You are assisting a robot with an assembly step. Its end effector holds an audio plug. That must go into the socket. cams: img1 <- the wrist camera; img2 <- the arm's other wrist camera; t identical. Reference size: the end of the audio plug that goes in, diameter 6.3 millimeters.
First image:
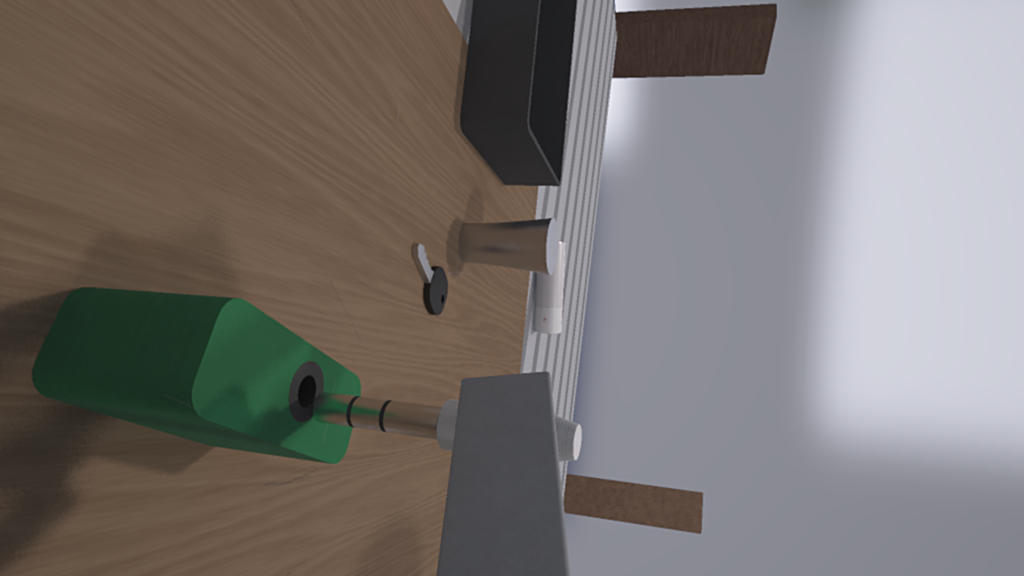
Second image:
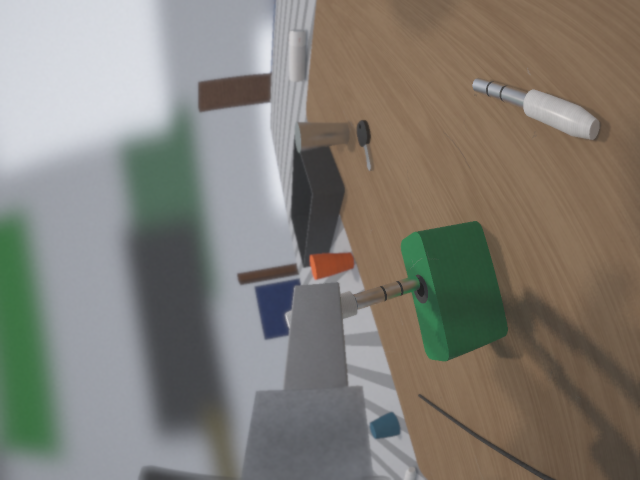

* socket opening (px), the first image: (307, 391)
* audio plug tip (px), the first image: (318, 406)
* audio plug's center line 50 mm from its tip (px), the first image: (546, 437)
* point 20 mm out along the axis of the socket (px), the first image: (395, 401)
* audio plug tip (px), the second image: (417, 282)
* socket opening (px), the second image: (420, 289)
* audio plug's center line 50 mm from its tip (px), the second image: (302, 317)
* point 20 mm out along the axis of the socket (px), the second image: (377, 299)
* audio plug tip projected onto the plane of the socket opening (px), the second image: (420, 281)
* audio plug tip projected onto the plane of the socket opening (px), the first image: (311, 405)
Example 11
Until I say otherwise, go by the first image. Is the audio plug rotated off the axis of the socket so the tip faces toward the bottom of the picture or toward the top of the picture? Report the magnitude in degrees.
up, 0.7°
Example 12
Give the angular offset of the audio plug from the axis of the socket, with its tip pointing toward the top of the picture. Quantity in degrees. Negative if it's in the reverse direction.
0.7
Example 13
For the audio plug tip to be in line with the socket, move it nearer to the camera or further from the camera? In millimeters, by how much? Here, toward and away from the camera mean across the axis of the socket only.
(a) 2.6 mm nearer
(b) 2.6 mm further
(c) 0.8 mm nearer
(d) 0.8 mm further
a
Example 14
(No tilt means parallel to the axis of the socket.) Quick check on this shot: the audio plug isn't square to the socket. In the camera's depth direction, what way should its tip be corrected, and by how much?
Toward the camera, 4.3°
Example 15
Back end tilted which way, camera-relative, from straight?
Toward the camera.
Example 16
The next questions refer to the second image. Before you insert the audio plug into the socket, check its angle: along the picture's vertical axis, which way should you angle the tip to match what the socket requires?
Down
